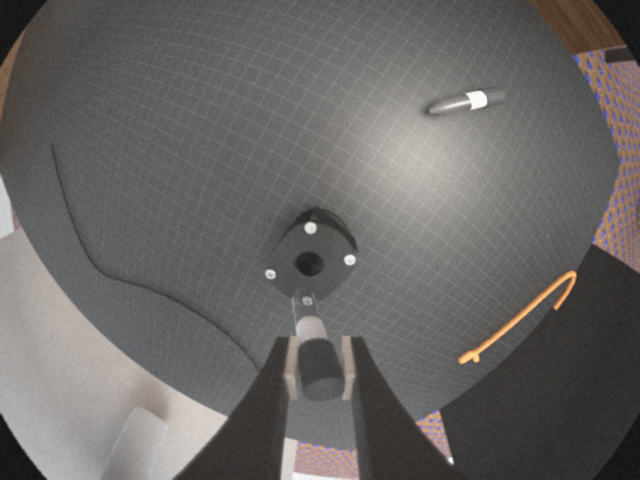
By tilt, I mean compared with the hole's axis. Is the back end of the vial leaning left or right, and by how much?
Right, 13.4°
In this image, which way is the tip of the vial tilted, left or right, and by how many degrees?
Left, 13.4 degrees
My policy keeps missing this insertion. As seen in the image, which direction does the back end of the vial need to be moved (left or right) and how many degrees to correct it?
Left, 13.4 degrees
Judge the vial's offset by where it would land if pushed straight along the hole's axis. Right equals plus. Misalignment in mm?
-1 mm
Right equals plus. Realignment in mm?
1 mm
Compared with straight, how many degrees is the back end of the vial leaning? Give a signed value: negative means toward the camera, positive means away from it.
-5.5°
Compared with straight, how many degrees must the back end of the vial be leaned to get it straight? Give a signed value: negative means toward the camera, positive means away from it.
+5.5°
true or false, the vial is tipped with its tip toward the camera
false
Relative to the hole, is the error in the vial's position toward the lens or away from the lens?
Away from the lens
